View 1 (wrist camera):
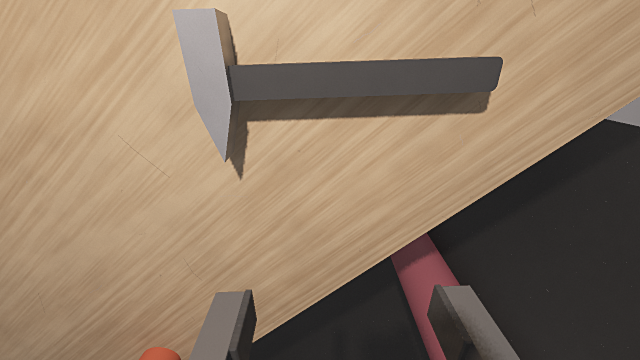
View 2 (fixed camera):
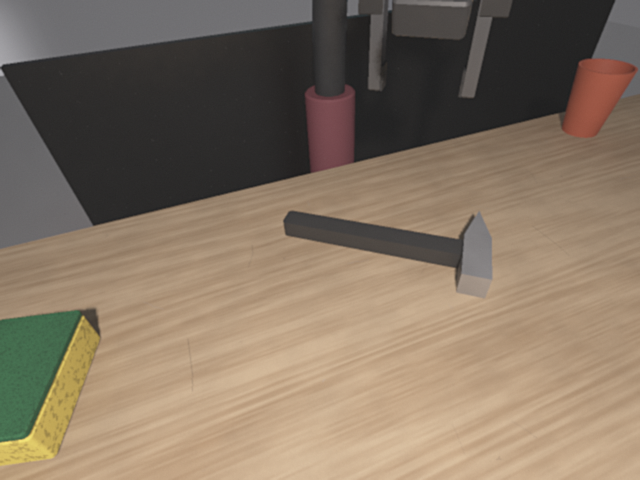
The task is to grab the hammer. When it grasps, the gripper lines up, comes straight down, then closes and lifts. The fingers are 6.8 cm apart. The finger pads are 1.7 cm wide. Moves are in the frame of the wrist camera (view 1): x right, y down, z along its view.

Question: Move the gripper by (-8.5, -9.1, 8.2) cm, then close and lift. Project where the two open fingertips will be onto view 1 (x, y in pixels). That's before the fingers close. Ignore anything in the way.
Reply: (163, 117) and (260, 116)

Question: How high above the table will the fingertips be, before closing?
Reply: 2.0 cm

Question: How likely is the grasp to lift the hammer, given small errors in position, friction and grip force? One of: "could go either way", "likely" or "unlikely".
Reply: likely
